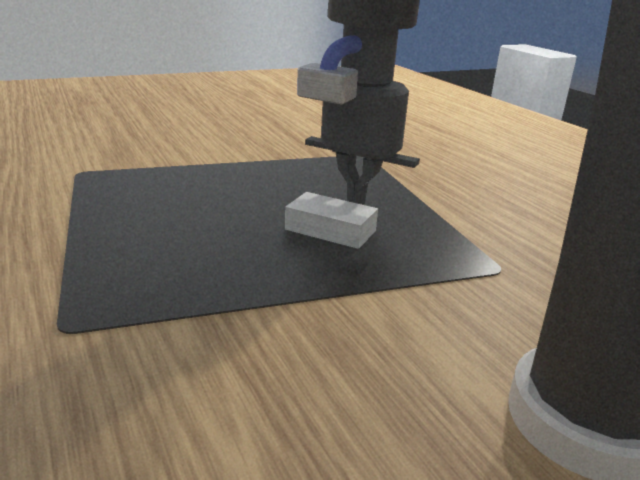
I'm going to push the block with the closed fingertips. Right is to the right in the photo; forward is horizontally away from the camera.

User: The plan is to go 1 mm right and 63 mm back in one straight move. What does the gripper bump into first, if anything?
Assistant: The block
